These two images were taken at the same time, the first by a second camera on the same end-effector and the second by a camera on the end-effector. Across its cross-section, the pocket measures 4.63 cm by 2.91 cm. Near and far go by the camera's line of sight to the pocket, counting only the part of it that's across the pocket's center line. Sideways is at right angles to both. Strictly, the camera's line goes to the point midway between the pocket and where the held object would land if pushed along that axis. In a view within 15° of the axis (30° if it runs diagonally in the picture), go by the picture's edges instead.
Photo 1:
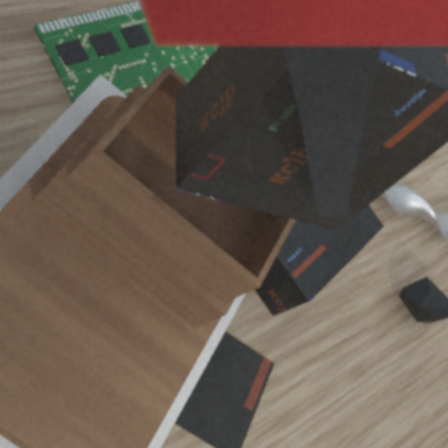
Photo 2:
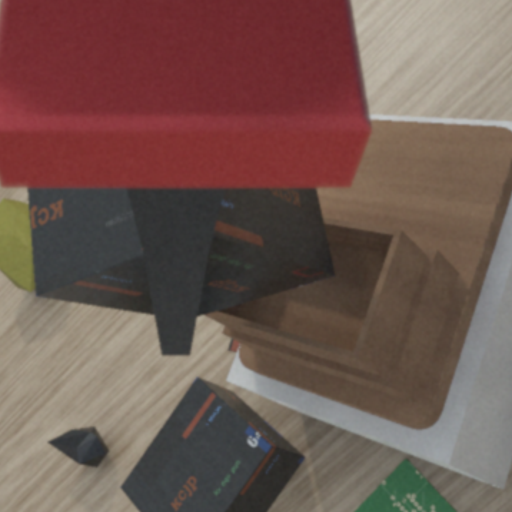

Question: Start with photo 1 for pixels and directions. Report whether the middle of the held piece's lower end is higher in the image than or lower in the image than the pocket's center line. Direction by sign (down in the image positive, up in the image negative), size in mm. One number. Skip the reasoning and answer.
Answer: 5

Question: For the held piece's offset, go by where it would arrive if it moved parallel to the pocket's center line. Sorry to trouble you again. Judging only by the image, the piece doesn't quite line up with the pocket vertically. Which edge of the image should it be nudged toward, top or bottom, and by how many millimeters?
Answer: Top, 5 mm

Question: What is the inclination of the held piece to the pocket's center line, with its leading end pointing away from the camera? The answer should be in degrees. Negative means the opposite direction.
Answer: -9

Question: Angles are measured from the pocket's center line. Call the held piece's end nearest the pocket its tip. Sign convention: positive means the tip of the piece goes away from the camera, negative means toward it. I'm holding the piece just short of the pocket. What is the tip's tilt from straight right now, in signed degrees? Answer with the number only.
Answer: -9

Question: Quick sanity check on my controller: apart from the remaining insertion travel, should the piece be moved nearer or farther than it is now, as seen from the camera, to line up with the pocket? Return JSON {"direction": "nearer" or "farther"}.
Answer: {"direction": "nearer"}

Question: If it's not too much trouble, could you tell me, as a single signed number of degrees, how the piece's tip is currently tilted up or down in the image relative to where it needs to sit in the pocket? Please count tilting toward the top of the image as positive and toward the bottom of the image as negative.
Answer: -7°

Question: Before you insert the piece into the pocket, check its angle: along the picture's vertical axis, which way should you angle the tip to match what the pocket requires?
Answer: Up

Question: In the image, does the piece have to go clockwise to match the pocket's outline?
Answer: Yes.

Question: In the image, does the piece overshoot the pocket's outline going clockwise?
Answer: No.
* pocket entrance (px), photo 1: (212, 172)
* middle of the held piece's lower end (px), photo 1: (256, 166)
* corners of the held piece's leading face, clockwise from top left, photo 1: (174, 98), (322, 147), (335, 231), (175, 189)
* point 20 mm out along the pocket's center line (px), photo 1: (255, 141)
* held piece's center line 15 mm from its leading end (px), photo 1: (293, 130)
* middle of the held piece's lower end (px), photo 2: (247, 251)
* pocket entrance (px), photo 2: (291, 273)
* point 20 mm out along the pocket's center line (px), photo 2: (249, 244)
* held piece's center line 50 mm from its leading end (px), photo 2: (111, 207)
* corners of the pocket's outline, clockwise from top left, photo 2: (239, 209), (393, 235), (353, 351), (202, 306)
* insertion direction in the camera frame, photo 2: [0.59, 0.37, 0.72]
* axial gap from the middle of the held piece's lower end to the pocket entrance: 13 mm
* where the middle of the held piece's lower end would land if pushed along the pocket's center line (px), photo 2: (275, 269)
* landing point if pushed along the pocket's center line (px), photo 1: (228, 185)
